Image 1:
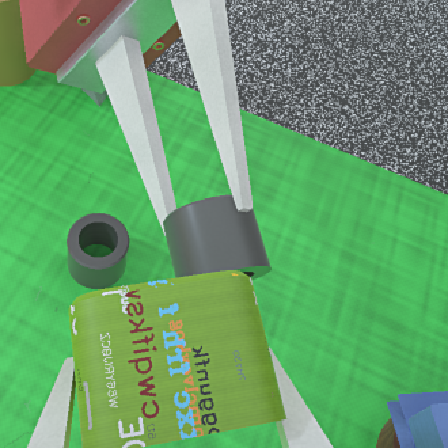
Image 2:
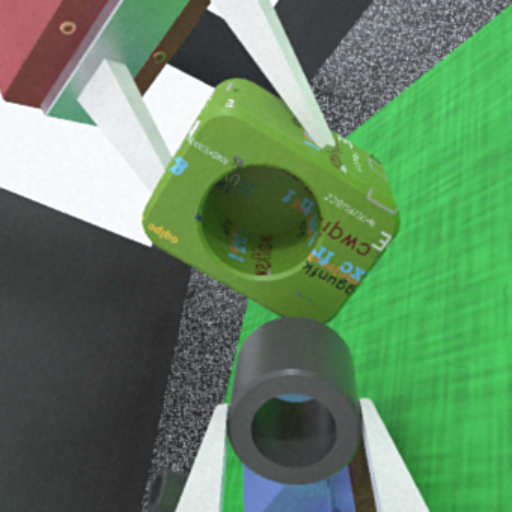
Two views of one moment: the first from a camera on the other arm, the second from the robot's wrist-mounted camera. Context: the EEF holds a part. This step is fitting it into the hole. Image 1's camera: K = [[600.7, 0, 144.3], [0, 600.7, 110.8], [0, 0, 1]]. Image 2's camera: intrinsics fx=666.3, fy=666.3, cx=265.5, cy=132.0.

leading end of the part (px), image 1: x=225, y=280
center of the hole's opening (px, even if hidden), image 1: x=156, y=303
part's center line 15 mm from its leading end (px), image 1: x=211, y=229
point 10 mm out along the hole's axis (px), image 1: x=148, y=261
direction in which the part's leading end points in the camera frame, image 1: [0.21, 0.87, -0.44]
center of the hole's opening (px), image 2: x=260, y=223
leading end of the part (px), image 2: x=295, y=369
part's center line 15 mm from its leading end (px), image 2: x=294, y=412
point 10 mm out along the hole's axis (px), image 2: x=258, y=244
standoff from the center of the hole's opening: 8.0 mm
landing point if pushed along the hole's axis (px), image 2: x=295, y=348
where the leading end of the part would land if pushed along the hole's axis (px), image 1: x=231, y=309

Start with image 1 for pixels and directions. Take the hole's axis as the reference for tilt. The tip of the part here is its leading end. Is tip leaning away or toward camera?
away

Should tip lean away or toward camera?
toward

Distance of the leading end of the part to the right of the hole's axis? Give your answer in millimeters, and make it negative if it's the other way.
18.4

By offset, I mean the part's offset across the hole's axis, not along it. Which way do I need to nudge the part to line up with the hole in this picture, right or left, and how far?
Left, 18.4 mm

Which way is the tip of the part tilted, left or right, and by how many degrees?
Right, 2 degrees

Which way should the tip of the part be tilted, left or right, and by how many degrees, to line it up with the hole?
Left, 2 degrees

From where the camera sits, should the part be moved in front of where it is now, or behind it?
in front

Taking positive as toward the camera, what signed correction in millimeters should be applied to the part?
+27.8 mm
